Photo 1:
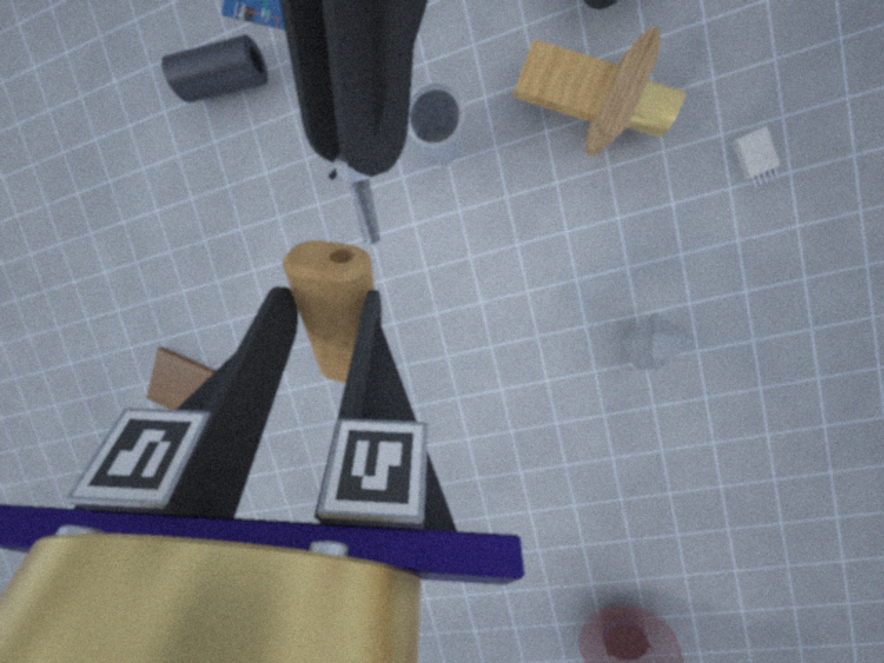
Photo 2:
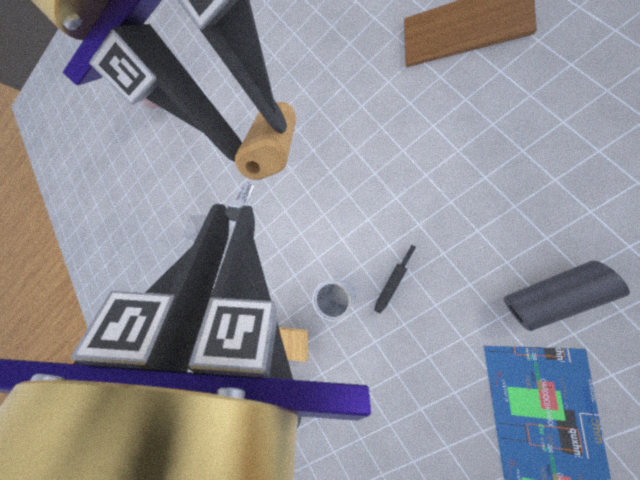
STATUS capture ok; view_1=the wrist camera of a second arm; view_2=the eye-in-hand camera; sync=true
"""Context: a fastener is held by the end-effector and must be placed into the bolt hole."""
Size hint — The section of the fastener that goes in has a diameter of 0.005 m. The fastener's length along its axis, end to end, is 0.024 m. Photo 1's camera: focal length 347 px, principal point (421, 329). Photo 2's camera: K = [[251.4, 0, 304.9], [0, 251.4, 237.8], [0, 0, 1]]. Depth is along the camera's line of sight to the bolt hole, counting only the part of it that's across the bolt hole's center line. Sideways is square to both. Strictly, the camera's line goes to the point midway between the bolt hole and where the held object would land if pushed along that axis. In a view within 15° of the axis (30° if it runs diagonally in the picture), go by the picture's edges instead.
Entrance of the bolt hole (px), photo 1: (341, 255)
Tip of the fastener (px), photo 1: (372, 240)
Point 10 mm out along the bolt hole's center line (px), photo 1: (335, 222)
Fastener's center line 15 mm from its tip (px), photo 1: (361, 190)
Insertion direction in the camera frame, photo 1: [-0.01, 0.67, 0.74]
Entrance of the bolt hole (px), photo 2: (252, 167)
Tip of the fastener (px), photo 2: (249, 186)
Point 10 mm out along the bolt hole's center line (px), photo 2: (247, 180)
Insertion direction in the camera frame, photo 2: [0.06, -0.71, 0.70]
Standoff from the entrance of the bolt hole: 1.3 mm
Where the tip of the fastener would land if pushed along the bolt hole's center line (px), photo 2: (249, 185)
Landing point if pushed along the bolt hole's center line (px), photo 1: (372, 244)

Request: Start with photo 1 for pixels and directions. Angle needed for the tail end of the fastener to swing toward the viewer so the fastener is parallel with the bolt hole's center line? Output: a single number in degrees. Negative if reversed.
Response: -4

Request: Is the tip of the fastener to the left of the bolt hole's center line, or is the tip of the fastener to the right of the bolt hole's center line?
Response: Right

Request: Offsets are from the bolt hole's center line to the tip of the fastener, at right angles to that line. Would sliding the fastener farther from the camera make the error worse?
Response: Yes

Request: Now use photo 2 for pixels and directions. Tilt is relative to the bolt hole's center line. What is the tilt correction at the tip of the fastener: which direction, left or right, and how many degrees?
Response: Left, 3°

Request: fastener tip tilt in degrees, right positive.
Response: 3

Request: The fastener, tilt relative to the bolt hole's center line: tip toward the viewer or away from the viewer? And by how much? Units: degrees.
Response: Away, 6°

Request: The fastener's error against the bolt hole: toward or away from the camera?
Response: Away
